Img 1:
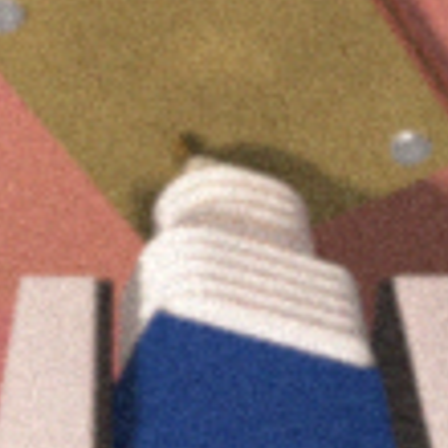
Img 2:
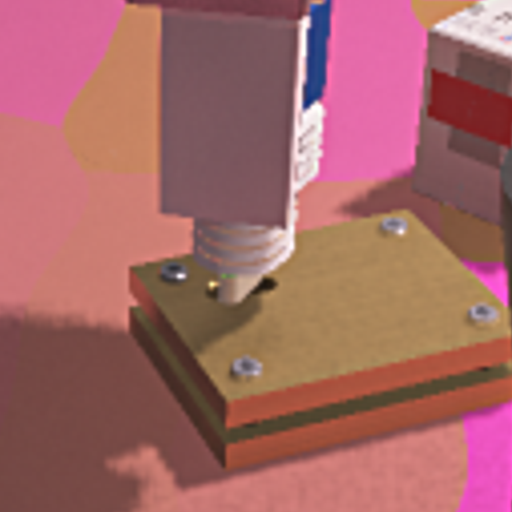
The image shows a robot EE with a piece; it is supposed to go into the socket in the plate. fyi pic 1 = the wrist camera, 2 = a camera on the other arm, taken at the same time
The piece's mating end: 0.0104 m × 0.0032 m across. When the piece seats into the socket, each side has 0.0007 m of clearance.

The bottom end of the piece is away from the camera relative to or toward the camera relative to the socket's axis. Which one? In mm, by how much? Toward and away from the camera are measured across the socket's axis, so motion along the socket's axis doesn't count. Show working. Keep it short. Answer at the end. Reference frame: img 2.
Img 2: tip at [240, 289], socket at [241, 287]
Img 1: tip at [226, 175], socket at [207, 170]
Let g be the gap along the axis, d the offset away from img 2's camera, and s the offset to the right in img 2
s ≈ -0.1 mm
In img 2 it looks -0.3 mm out along the axis: 0.84 g + 0.54 d = -0.3
In img 1 it looks 2.2 mm across the axis (right is positive): -1.0 d - 0.07 s = 2.2
Solving: g = 1.1 mm, d = -2.2 mm
So: Toward, 2.2 mm

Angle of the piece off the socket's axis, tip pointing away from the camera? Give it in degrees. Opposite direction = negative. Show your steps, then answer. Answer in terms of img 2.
If it were straight, the piece would be seen about 57° from end-on
It's seen about 56° from end-on
Its tail end leans 57 - 56 = 1° toward the camera, so its tip points away from the camera
So: 1

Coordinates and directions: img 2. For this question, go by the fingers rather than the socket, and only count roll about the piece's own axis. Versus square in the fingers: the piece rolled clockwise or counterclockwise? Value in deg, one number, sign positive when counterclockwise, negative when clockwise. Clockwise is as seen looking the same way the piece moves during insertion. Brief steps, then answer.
Across its tip, its midline runs from [231, 286] to [248, 292]
Square in the fingers, that would run from [230, 288] to [249, 290]
So it's rolled about 21° clockwise
So: -21

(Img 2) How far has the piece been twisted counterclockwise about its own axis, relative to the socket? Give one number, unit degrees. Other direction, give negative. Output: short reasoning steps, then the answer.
Across its tip, its midline runs from [231, 286] to [248, 292]
Matched to the socket, that would run from [236, 284] to [244, 294]
So it's rolled about 36° counterclockwise
So: 36
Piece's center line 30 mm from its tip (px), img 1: [245, 373]
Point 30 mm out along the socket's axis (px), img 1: [215, 368]
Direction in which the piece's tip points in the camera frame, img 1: [0.00, -0.54, 0.84]
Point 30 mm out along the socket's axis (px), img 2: [248, 120]
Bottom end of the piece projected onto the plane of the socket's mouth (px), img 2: [240, 294]
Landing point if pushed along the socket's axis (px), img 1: [225, 169]

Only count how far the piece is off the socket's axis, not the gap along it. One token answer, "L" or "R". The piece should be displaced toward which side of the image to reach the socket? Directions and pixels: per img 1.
L

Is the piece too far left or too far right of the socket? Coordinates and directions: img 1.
right

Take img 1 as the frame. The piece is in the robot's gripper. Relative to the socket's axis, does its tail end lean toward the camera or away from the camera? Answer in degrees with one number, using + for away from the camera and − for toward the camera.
-1
